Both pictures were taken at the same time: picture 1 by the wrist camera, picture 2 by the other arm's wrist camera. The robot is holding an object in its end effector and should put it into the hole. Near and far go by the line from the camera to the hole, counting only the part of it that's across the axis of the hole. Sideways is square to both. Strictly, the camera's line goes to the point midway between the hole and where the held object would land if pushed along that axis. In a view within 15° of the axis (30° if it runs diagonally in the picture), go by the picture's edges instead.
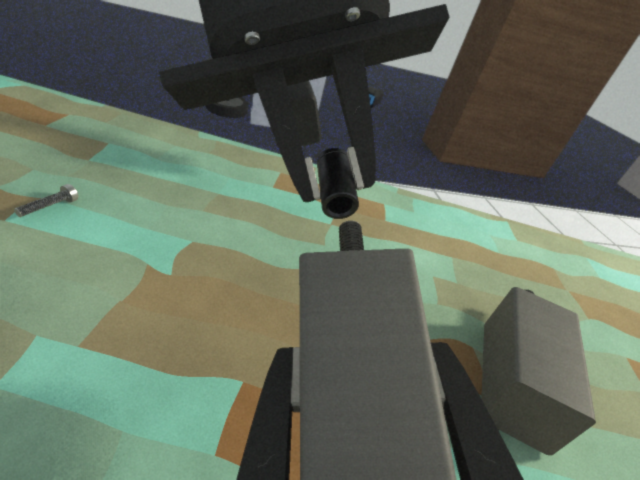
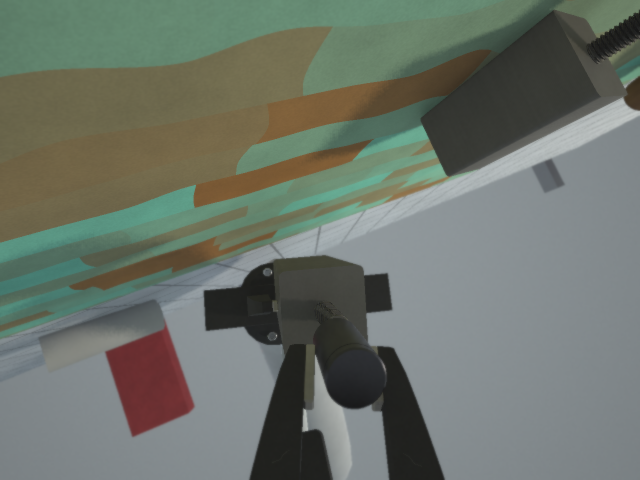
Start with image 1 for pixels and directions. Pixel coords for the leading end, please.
(349, 227)
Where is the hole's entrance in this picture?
(340, 206)
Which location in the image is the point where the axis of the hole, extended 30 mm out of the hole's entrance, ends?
(351, 277)
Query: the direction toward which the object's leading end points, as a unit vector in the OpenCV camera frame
[-0.01, -0.76, 0.65]
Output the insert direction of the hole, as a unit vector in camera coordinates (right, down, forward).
[-0.07, -0.75, 0.66]
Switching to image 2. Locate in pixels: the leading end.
(338, 327)
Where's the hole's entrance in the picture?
(336, 341)
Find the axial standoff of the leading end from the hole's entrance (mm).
9 mm
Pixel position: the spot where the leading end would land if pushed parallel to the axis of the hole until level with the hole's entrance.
(343, 336)
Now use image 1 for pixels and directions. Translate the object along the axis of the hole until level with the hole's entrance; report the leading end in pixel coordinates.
(346, 208)
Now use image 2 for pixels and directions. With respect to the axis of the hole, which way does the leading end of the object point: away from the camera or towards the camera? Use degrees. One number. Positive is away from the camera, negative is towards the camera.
+2
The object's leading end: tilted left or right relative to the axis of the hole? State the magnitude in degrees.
right, 3 degrees
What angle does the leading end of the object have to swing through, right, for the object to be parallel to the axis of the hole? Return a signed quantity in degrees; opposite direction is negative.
-3
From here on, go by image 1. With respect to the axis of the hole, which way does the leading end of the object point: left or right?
right
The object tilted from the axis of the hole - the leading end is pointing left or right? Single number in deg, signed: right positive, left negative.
+3
